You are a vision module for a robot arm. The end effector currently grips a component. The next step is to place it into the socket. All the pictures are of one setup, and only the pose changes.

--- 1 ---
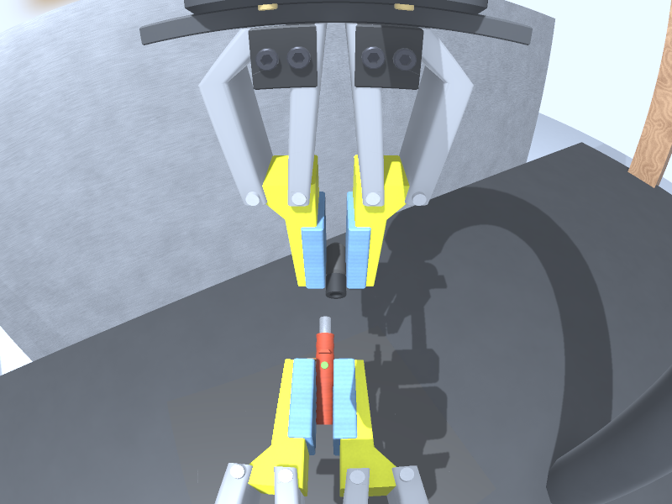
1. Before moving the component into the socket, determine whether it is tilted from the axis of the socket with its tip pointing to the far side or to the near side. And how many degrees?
0°
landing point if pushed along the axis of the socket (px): (325, 297)

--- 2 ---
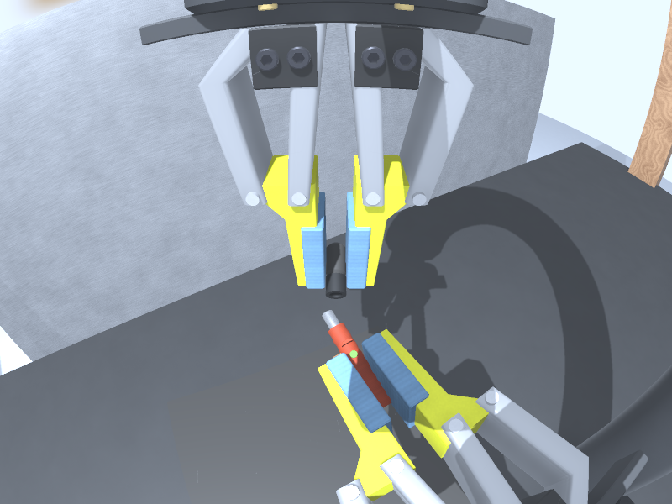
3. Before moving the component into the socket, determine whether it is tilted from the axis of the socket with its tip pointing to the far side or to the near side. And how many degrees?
1° to the far side
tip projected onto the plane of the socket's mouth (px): (327, 293)

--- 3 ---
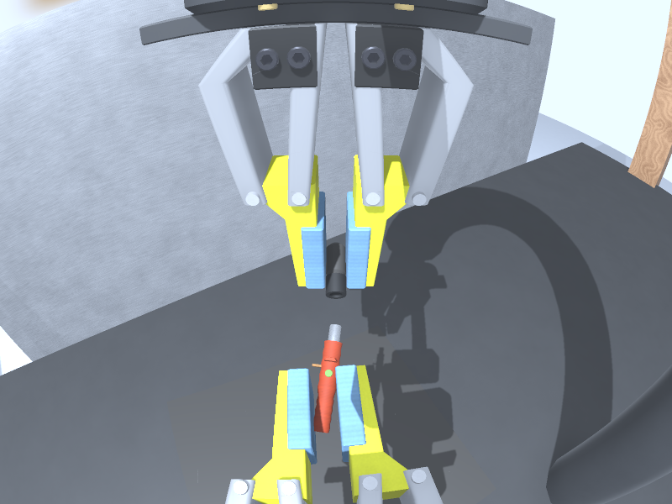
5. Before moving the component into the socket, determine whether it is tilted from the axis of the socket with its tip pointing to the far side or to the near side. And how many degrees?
0°
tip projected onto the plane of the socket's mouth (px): (335, 297)

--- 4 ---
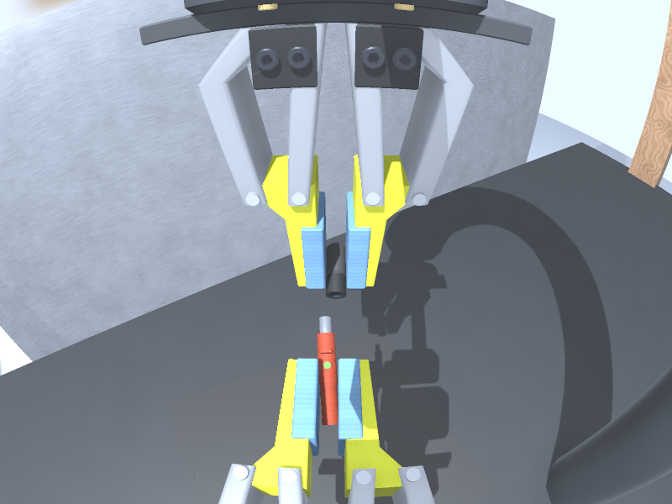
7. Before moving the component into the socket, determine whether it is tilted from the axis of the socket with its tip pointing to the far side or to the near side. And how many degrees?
0°
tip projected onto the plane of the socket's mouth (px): (325, 296)

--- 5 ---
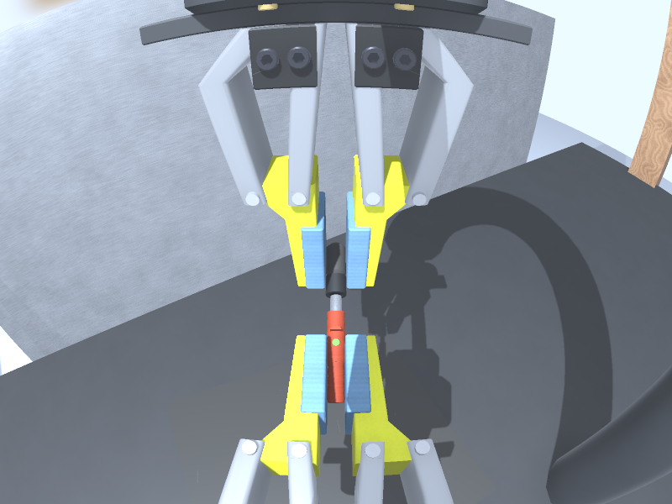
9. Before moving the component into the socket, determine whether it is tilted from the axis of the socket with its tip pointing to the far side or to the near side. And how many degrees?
0°
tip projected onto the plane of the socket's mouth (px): (336, 295)

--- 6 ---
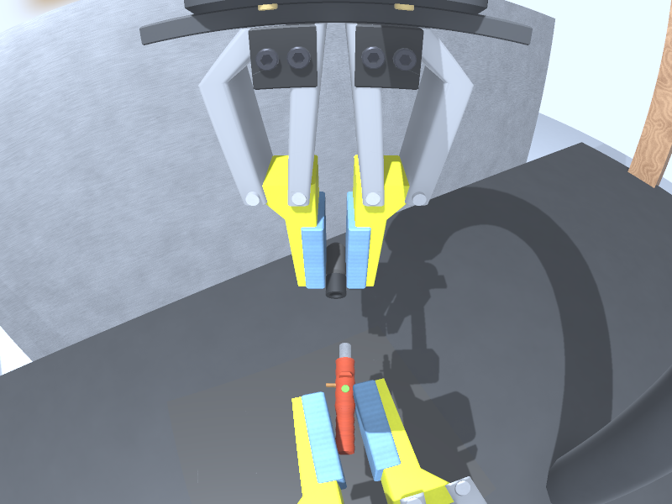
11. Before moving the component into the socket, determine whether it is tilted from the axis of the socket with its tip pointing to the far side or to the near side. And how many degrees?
18° to the far side
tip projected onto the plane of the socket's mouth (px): (344, 296)

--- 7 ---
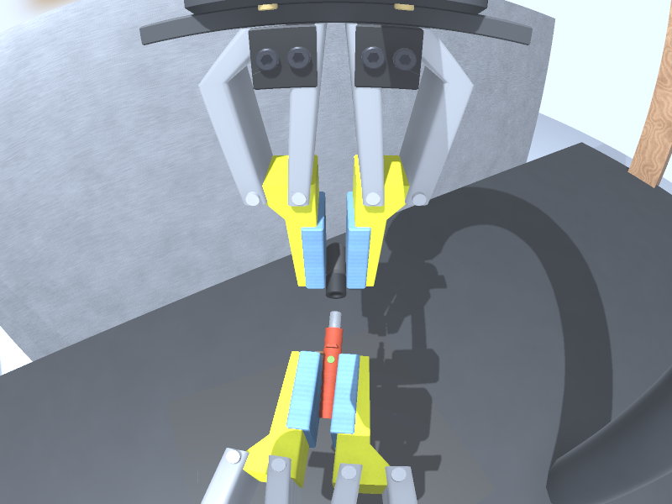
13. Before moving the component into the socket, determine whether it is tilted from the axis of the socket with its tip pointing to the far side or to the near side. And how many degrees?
1° to the near side
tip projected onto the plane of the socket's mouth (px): (335, 297)

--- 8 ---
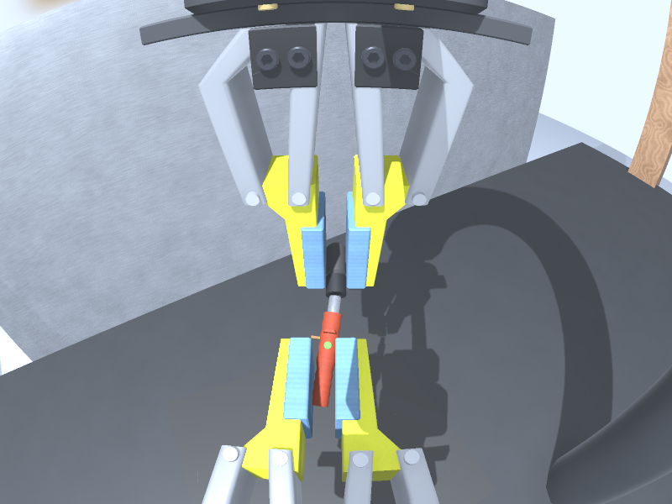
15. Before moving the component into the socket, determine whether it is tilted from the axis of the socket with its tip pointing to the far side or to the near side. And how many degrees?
3° to the near side
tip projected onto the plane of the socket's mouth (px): (335, 291)
